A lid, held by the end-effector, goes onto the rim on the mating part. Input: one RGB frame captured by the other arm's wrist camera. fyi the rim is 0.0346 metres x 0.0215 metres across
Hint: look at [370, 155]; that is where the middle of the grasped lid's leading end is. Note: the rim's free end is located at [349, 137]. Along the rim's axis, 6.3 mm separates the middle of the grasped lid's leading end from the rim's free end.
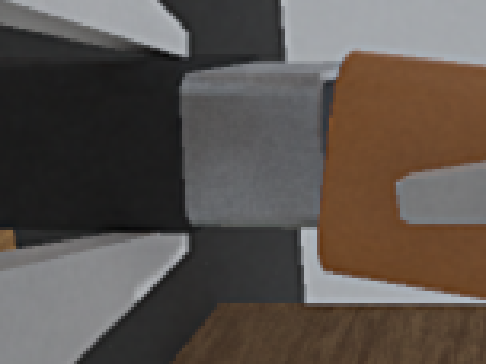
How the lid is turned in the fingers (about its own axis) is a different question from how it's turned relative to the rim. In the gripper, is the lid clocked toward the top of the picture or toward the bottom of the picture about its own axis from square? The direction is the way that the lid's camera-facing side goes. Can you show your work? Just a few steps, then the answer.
Across its leading end, its midline runs from [358, 254] to [382, 54]
Square in the fingers, that would run from [361, 253] to [380, 54]
So it's rolled about 4° toward the top of the picture
=> Up
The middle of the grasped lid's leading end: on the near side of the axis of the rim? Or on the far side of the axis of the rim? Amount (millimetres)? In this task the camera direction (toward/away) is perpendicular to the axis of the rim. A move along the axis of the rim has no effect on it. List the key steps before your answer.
Leading end at [370, 155], rim at [349, 137]
Gap along the axis ≈ 6.3 mm
Pushed straight on, it lands at [326, 155]
Its miss has a component of 23.7 px to the near side
Scale that way ≈ 1.8 px/mm
Offset = 23.7 / 1.8 = 13.2 mm
=> Near side, 13.2 mm
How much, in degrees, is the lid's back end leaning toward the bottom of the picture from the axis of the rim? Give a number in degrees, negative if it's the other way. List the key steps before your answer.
Leading end at [370, 155]
10 mm back along its center line: [442, 165]
If it were straight, that would be at [443, 156]
The difference has a component of 9.5 px toward the bottom of the picture
At about 7.47 px/mm, that's 9.5 / 7.47 = 1.3 mm
Its back end leans asin(1.3 / 10) = 7° that way, so its leading end points toward the top of the picture
=> 7
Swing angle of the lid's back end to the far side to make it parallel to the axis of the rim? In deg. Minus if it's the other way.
2
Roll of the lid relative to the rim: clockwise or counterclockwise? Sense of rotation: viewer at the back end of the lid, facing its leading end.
Clockwise
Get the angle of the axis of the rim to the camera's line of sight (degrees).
76°
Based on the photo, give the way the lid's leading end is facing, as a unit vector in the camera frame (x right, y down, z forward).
[-0.96, -0.14, 0.25]
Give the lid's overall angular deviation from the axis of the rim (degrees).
8°
